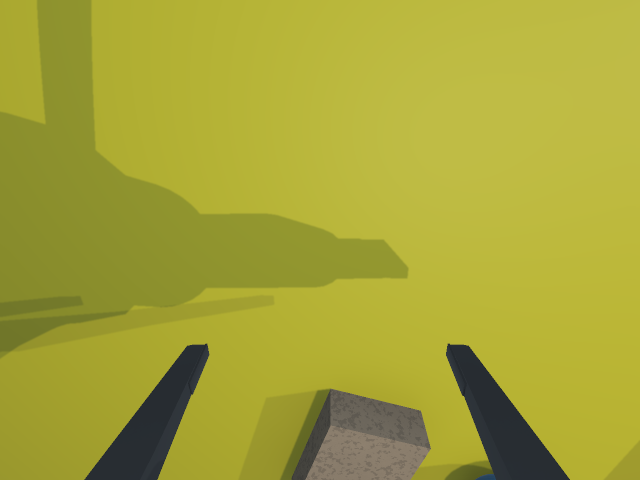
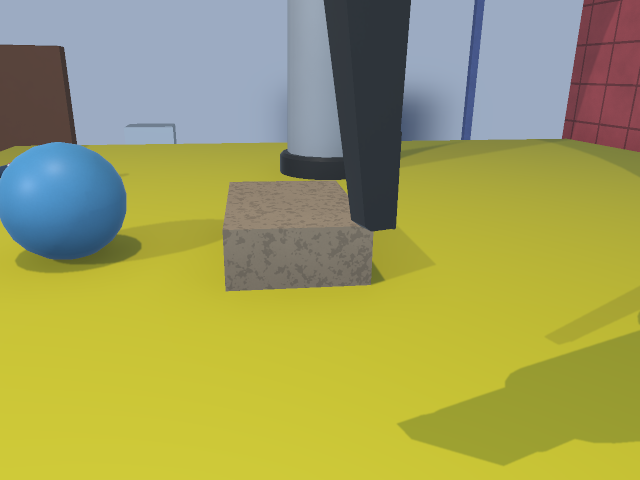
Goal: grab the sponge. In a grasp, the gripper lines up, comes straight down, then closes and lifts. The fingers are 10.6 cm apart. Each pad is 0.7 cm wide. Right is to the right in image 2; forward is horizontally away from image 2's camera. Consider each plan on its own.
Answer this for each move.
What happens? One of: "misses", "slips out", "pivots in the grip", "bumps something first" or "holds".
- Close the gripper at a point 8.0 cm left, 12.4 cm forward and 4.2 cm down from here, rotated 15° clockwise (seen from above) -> holds
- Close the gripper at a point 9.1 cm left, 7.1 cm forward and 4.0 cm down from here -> bumps something first
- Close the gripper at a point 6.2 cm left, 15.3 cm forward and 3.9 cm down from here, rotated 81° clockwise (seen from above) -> slips out
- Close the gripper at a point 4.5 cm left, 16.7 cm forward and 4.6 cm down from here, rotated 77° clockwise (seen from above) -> slips out
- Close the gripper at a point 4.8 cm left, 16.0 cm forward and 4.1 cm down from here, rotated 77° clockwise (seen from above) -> slips out
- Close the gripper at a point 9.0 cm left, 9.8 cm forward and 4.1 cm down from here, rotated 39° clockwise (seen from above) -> holds
